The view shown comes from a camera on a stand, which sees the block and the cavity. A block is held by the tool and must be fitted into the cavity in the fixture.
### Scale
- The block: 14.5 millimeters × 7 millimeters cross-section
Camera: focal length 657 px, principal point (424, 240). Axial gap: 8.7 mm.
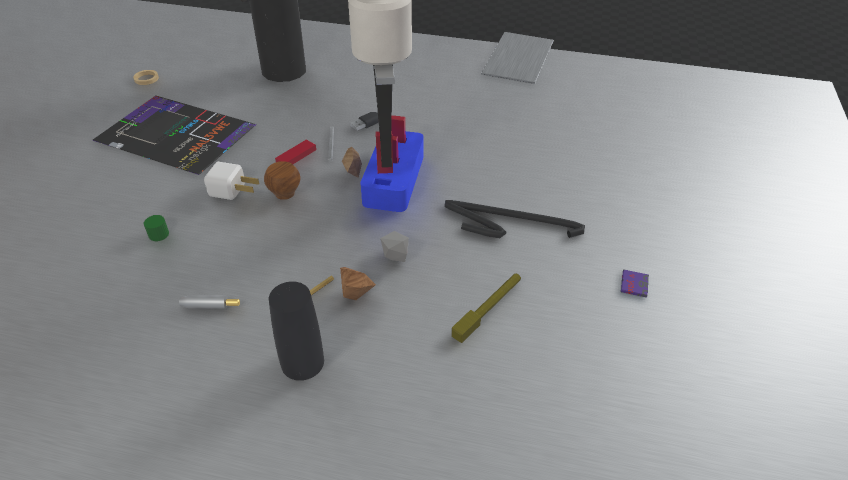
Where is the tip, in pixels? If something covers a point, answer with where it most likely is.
(385, 171)
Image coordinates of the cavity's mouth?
(382, 181)
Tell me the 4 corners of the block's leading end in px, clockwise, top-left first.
(377, 169), (392, 168), (392, 172), (378, 173)
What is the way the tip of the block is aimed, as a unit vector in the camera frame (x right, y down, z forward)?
[-0.02, 0.69, 0.72]
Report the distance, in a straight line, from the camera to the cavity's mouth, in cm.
61.9 cm
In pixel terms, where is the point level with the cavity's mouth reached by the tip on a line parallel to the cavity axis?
(385, 178)
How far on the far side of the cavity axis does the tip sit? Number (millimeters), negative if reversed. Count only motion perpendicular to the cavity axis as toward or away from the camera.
4
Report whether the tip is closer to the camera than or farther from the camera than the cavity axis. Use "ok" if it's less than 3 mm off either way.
farther
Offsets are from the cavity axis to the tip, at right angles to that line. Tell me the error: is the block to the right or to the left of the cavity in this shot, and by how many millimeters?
To the right, 3 millimeters
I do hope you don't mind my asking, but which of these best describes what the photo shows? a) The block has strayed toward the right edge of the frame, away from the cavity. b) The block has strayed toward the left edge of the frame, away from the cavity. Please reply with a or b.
a
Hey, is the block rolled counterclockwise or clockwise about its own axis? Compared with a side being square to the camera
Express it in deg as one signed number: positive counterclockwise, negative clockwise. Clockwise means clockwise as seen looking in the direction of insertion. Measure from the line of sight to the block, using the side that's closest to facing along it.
2.7
